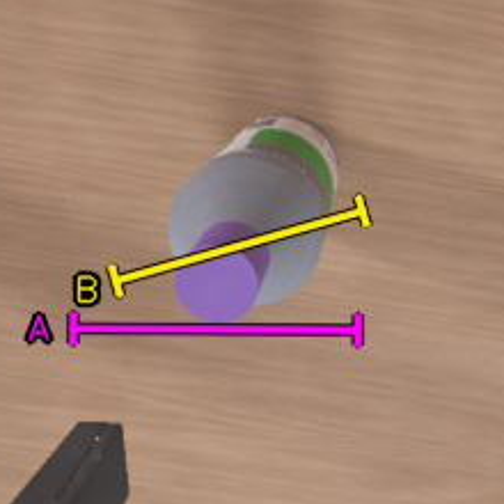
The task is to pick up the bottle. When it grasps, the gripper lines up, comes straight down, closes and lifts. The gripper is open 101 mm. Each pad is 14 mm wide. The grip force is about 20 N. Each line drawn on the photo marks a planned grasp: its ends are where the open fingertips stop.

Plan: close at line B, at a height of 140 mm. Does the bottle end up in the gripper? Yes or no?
Yes
